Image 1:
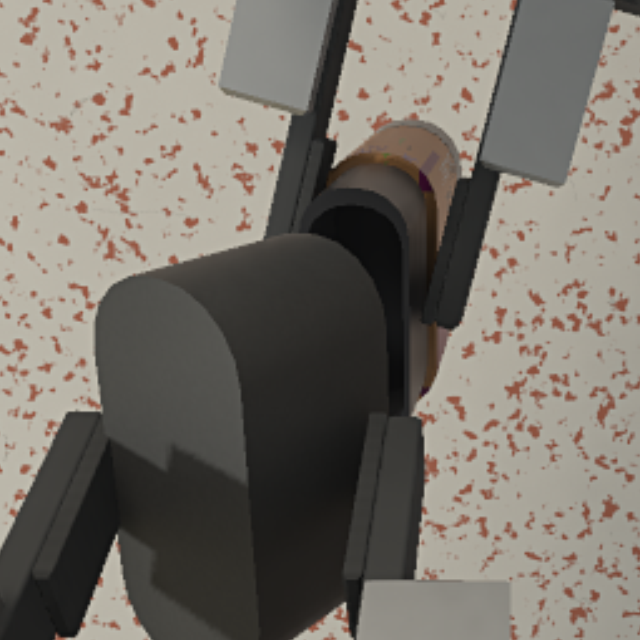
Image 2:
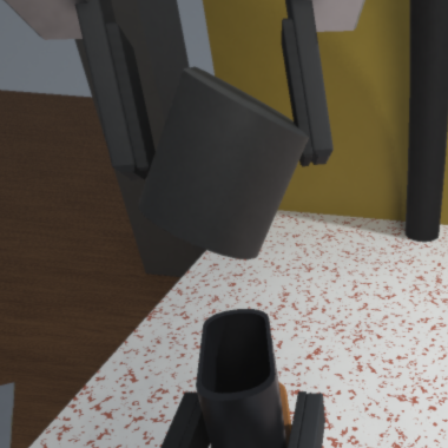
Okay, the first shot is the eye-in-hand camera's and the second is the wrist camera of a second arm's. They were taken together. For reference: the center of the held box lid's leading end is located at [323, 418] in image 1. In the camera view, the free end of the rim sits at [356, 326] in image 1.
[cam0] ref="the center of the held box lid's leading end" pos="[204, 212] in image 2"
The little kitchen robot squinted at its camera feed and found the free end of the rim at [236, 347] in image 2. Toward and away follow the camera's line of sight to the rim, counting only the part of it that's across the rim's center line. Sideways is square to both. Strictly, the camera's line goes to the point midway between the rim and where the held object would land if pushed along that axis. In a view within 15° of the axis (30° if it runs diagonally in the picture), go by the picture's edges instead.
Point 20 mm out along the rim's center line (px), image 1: [331, 369]
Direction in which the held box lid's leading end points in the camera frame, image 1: [0.48, -0.29, 0.83]
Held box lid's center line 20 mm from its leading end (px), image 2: [240, 120]
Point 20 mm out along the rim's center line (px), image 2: [220, 269]
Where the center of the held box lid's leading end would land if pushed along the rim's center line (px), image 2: [231, 343]
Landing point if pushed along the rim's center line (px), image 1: [364, 342]
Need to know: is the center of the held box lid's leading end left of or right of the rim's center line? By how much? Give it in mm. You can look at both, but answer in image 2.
Left, 0.9 mm
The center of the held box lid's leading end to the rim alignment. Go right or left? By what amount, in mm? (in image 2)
Right, 0.9 mm
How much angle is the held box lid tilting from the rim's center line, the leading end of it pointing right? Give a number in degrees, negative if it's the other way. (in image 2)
-30
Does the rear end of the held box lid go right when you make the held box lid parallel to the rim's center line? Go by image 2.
No
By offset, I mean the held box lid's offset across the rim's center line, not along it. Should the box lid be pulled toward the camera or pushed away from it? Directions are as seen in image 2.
pulled
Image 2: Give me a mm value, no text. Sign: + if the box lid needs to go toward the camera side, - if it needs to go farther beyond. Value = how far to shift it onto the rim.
2.7
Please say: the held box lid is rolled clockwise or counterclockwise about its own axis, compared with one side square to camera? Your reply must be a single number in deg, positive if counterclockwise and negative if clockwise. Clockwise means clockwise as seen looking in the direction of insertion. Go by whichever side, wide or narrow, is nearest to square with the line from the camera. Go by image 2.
2
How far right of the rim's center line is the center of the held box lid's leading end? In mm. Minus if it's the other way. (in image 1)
2.3
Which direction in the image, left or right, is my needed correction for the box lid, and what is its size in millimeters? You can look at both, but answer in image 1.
Left, 2.3 mm
